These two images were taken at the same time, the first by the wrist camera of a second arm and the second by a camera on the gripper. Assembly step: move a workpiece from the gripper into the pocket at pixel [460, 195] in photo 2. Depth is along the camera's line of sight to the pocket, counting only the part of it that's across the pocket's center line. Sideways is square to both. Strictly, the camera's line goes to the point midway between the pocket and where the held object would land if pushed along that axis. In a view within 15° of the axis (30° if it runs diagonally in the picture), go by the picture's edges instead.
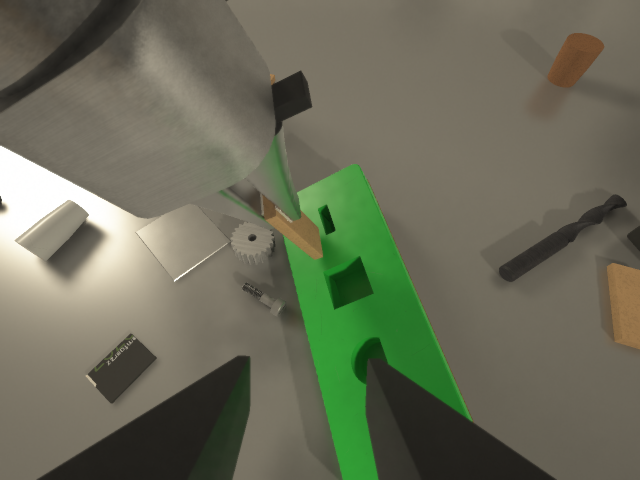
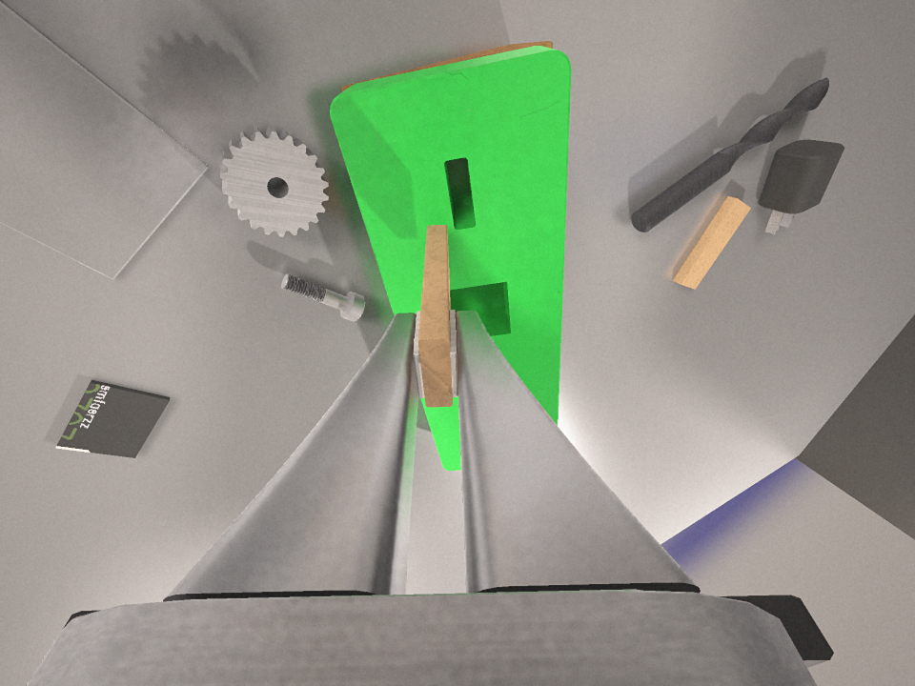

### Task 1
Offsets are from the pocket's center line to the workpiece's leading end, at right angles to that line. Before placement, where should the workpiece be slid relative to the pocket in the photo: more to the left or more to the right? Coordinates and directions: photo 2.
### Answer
It should be slid more to the right.
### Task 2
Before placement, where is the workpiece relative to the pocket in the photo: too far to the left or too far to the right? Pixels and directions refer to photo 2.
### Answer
It's too far to the left.
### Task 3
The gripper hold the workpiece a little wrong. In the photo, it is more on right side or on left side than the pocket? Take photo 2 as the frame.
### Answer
Left side
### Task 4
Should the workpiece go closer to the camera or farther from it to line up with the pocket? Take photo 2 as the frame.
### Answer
Closer
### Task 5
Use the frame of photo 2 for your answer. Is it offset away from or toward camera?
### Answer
Away
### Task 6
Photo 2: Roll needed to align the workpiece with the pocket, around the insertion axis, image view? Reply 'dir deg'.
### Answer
ccw 7
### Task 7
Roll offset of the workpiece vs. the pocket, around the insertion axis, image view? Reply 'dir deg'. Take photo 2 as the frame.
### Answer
cw 7
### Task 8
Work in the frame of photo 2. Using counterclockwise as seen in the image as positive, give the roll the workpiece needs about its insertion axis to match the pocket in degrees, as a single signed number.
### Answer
7
